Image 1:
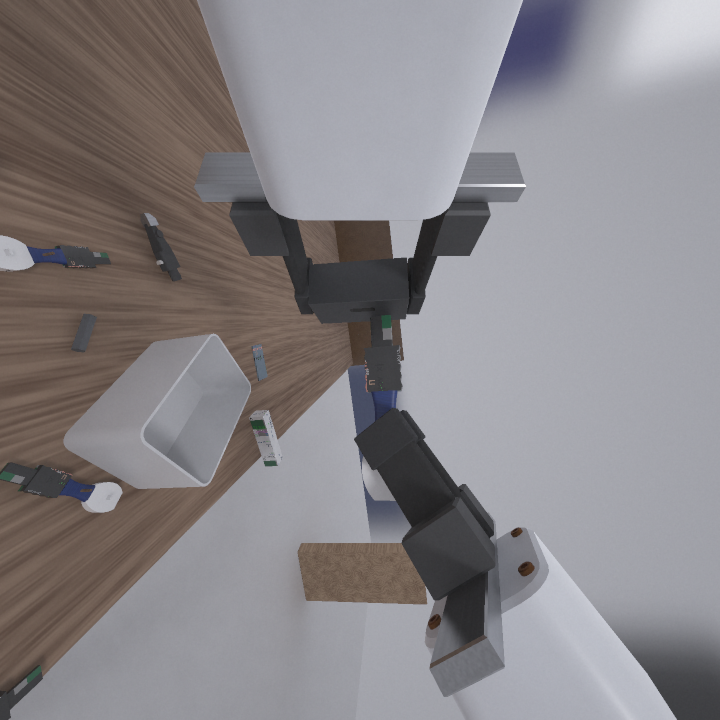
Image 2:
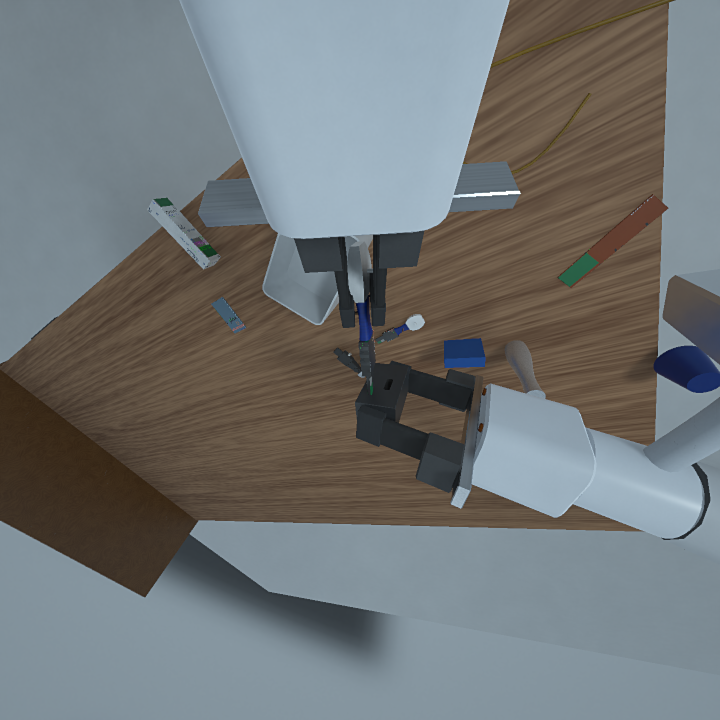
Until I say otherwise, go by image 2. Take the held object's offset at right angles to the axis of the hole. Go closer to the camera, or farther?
Farther.

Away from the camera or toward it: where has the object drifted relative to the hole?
Toward it

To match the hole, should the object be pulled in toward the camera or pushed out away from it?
Pushed out

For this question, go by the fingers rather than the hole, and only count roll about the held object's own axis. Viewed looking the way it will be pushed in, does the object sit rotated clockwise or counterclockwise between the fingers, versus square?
clockwise

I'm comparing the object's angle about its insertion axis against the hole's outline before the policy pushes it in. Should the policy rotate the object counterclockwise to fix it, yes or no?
No.

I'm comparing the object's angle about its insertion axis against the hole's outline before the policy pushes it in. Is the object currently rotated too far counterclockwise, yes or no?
Yes.

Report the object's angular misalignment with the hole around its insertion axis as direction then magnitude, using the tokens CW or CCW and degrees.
CCW 7

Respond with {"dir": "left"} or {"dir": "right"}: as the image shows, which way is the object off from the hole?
{"dir": "left"}

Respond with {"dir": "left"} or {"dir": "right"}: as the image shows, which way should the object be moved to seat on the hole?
{"dir": "right"}
